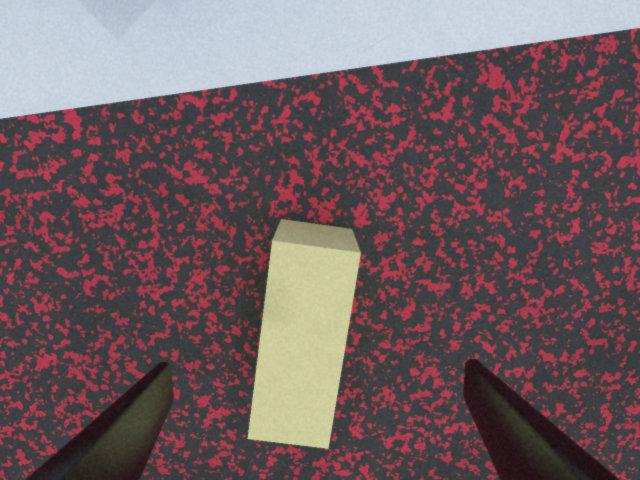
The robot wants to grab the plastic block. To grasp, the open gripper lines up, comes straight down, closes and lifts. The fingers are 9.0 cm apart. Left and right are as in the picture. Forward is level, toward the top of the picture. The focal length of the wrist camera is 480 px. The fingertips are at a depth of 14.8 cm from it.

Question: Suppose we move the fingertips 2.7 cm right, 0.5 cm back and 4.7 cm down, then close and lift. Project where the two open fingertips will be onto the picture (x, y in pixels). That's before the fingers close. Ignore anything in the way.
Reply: [274, 334] and [496, 332]

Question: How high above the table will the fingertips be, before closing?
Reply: 2.5 cm

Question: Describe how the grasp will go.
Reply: A finger hits the plastic block on the way in.

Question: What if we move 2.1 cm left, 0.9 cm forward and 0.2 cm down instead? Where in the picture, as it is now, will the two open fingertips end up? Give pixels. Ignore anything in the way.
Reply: [102, 352] and [395, 349]

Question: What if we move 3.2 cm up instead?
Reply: [134, 448] and [503, 444]
